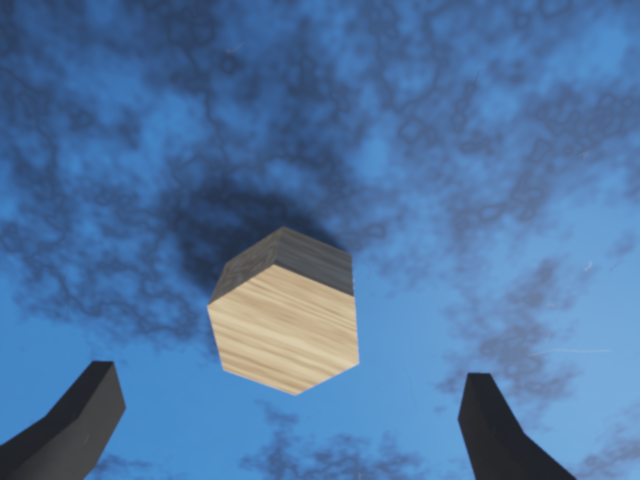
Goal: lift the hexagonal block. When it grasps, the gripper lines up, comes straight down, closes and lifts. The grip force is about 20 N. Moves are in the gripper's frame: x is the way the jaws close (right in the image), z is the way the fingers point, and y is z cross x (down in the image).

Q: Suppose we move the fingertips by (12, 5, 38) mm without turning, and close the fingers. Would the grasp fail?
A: No.
